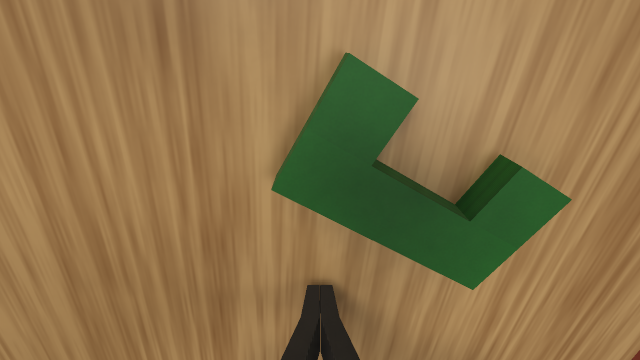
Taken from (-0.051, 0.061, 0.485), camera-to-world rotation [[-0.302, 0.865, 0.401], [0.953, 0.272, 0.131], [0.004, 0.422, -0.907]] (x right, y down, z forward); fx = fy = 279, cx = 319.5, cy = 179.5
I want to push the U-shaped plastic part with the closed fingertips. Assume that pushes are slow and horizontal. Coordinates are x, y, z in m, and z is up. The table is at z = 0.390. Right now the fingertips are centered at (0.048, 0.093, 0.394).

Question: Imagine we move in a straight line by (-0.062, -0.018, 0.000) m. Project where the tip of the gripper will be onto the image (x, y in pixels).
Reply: (324, 170)

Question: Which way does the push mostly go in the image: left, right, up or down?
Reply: up

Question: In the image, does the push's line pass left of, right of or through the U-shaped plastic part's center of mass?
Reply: Left of it

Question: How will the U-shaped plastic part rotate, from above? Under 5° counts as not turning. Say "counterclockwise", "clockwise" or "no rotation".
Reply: clockwise

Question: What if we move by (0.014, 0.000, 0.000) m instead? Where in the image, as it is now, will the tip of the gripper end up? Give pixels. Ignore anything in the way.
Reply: (311, 322)

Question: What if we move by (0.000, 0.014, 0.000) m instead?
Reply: (348, 308)

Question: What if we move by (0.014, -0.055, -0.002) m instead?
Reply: (194, 294)
